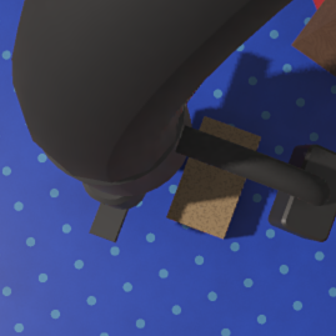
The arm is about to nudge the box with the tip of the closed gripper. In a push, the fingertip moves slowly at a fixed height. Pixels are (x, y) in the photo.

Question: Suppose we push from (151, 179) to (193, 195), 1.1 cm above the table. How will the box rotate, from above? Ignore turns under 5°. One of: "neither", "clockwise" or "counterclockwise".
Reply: counterclockwise
